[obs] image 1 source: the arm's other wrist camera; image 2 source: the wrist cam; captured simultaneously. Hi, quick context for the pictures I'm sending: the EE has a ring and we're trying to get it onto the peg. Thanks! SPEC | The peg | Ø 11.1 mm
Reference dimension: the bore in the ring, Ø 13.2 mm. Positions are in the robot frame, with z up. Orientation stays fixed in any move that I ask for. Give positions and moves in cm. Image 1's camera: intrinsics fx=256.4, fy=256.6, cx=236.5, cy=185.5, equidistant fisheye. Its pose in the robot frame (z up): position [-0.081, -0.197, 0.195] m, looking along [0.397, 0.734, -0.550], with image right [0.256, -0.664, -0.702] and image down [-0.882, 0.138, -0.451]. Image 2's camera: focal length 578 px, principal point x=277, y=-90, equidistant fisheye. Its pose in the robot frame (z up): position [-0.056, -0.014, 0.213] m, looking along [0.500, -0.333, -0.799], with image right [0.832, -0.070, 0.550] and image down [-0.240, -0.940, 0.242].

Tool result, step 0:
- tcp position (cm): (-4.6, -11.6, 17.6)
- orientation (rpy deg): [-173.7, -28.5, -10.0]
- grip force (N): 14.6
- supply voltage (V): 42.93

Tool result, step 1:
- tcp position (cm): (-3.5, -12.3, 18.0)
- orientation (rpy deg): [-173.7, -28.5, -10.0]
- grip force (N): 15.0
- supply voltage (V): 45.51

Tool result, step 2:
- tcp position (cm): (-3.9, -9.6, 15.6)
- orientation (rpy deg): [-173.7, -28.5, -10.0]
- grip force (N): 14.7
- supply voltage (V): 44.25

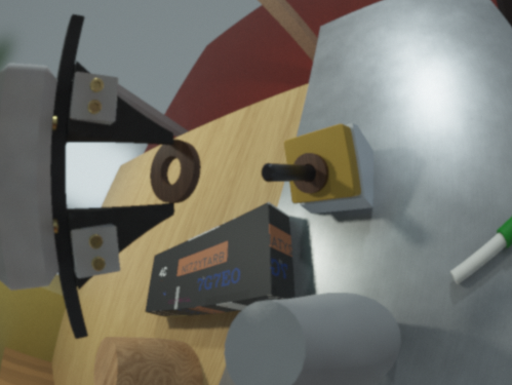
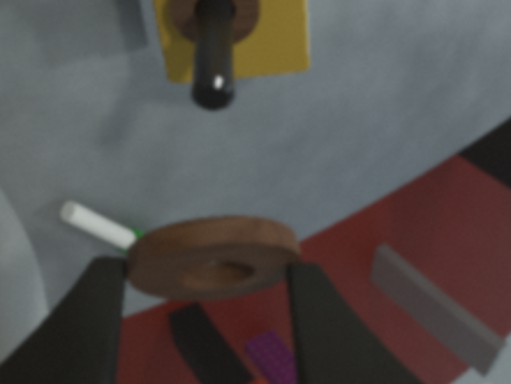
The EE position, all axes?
(-3.9, -9.6, 15.6)
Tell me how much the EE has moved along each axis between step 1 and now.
(-0.4, 2.7, -2.4)
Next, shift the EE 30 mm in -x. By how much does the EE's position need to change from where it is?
(-3.0, 0.0, 0.0)
